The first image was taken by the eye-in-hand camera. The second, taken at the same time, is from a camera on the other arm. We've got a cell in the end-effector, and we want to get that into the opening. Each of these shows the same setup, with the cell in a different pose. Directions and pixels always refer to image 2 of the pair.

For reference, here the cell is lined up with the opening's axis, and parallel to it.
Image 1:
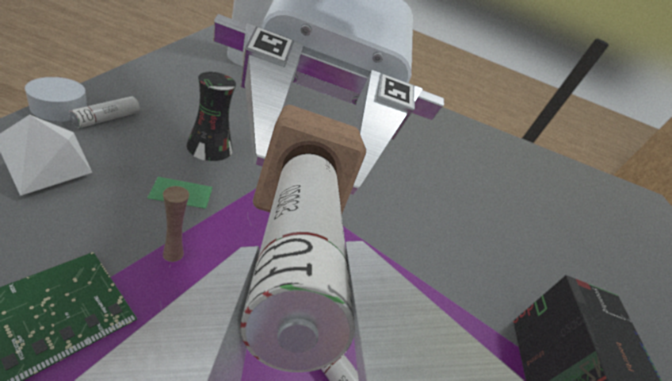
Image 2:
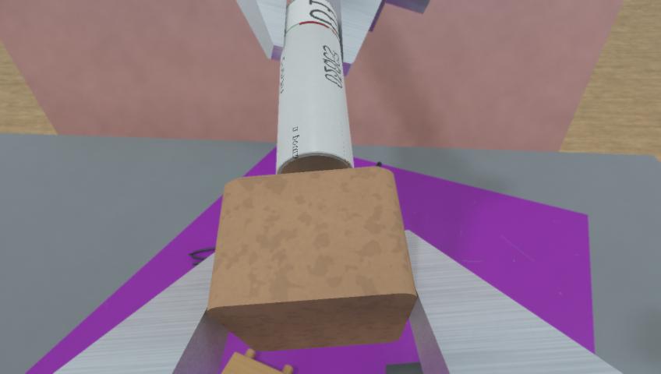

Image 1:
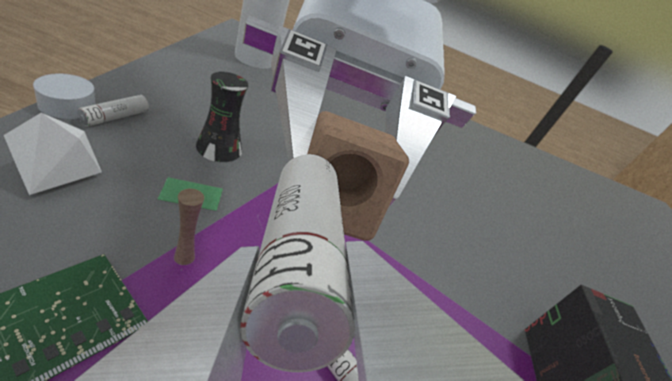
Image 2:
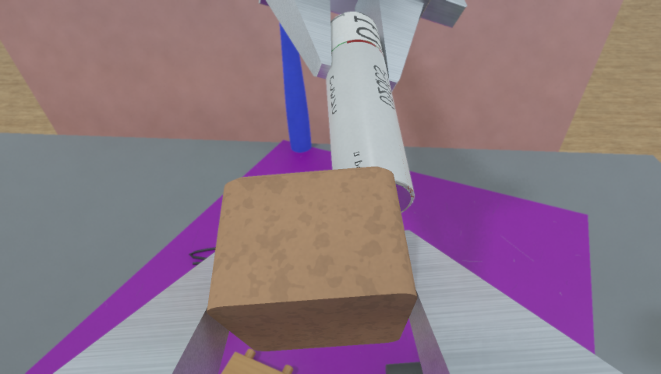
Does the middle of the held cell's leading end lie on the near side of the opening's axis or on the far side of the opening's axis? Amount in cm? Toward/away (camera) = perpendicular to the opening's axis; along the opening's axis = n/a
far side, 0.36 cm
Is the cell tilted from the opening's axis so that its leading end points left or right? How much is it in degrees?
0°
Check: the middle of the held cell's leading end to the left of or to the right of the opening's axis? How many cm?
right, 1.31 cm
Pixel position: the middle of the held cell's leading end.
[374, 203]
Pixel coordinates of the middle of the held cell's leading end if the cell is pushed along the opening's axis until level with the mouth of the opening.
[375, 209]

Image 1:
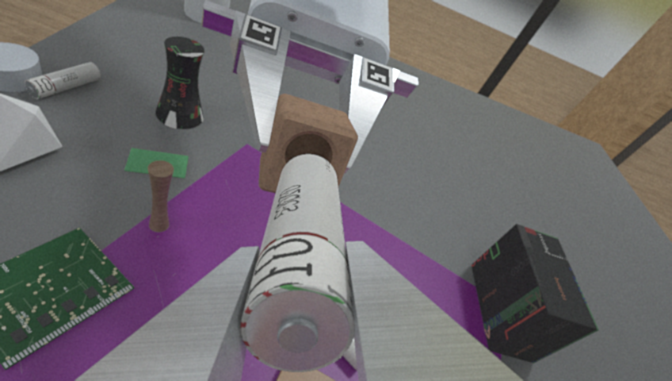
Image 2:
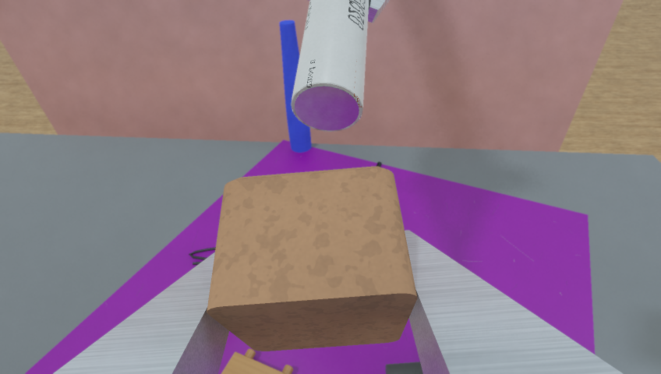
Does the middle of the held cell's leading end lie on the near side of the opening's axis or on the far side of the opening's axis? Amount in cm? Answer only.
near side, 0.36 cm
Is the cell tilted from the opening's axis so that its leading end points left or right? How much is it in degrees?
left, 8°
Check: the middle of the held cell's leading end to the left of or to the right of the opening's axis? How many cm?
right, 0.36 cm
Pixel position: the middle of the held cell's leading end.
[326, 110]
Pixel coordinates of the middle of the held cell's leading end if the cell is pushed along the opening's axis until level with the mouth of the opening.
[332, 196]
